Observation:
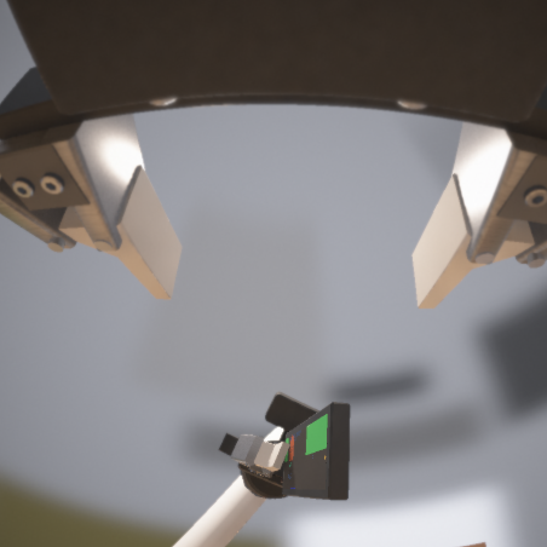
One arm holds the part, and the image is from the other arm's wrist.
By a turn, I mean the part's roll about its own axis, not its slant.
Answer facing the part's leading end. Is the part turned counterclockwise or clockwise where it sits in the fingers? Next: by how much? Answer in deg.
19° counterclockwise
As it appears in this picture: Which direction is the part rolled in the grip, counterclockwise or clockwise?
Counterclockwise
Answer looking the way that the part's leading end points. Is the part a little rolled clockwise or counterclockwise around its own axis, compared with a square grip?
Clockwise
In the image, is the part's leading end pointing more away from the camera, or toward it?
Toward
